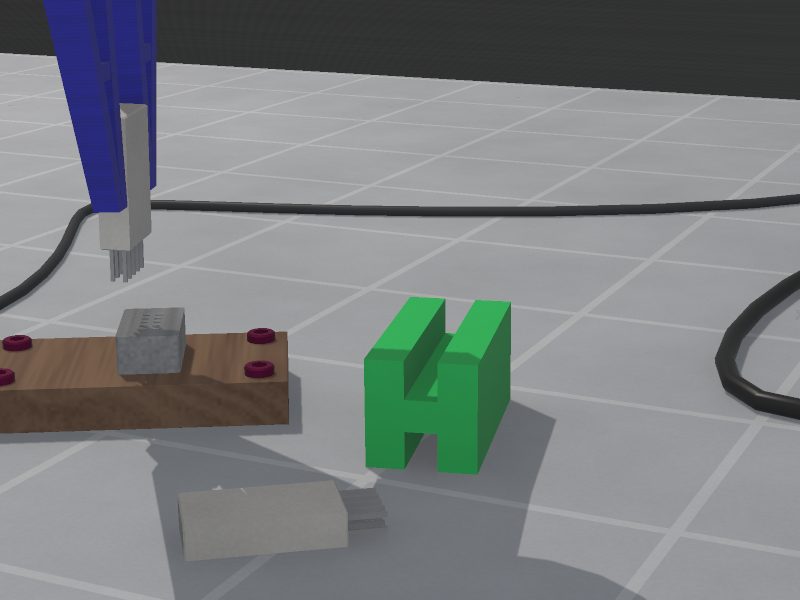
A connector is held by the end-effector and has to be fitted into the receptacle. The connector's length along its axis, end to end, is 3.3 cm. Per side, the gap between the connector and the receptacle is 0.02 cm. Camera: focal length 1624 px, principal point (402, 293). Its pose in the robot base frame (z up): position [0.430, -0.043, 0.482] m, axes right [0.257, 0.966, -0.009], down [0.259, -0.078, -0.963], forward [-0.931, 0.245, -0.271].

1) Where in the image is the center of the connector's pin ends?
(127, 274)
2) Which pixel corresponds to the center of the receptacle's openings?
(150, 321)
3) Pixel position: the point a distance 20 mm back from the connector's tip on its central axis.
(123, 176)
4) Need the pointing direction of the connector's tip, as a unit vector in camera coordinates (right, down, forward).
[-0.01, 0.95, 0.30]
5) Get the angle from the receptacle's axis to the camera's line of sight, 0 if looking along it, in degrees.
73.6
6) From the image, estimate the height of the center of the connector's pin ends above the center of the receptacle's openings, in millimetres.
10.4
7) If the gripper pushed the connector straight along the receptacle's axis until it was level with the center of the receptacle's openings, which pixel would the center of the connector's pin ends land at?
(130, 324)
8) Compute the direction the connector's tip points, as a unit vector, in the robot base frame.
[-0.03, -0.01, -1.00]
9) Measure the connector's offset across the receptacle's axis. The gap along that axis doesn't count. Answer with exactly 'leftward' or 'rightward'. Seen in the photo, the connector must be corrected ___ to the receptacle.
rightward
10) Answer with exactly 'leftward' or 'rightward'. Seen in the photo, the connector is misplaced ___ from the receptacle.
leftward
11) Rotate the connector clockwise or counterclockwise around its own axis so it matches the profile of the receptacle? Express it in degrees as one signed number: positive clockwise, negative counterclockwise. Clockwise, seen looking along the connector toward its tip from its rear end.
-13.0
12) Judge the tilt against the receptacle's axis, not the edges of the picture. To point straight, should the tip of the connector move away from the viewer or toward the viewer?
toward
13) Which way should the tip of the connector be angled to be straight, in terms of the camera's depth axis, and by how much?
Toward the camera, 1.9°
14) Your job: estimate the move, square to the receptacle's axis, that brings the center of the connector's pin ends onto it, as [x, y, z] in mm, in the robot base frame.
[-0.6, 4.1, 0.0]
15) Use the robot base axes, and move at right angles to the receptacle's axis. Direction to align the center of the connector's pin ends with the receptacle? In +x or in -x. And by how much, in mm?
0.6 mm -x
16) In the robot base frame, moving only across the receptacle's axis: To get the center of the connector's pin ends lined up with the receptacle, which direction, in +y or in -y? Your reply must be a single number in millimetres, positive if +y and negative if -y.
4.1
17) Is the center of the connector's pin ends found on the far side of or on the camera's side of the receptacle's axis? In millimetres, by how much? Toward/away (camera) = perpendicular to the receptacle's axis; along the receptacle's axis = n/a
0.9 mm to the camera's side
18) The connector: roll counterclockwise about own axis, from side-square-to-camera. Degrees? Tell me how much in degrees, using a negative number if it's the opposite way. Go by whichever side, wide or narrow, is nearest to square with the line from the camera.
-18.8
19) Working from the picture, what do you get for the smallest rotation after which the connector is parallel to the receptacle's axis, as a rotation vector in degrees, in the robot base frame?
[1, -2, 0]
